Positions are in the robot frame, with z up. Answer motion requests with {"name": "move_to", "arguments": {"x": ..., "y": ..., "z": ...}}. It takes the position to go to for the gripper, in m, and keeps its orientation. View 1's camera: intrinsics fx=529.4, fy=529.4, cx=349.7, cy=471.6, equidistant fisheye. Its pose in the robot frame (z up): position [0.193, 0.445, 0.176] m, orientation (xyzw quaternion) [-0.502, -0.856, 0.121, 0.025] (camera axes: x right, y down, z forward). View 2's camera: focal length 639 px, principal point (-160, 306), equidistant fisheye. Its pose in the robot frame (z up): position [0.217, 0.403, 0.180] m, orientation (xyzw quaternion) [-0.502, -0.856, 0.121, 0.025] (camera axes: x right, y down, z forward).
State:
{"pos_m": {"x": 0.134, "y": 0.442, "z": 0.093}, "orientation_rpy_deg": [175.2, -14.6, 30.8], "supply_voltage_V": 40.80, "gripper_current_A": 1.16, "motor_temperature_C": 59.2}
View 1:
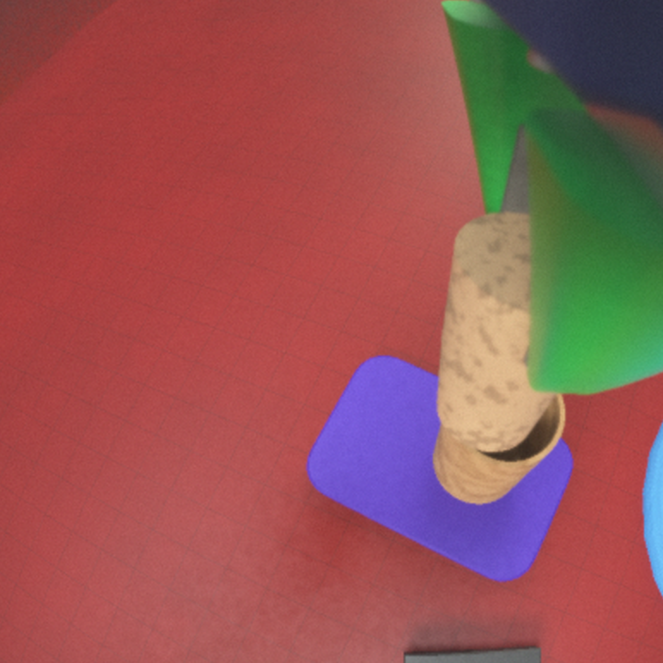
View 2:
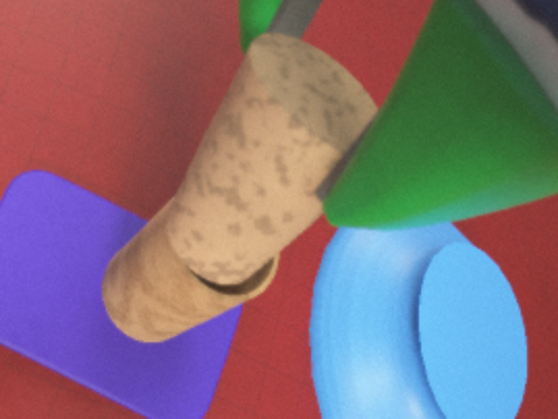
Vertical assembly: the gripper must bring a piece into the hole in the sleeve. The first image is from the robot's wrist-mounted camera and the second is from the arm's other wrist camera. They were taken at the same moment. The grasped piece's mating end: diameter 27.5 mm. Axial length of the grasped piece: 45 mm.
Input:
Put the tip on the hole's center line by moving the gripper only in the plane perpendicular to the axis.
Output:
{"name": "move_to", "arguments": {"x": 0.129, "y": 0.447, "z": 0.093}}
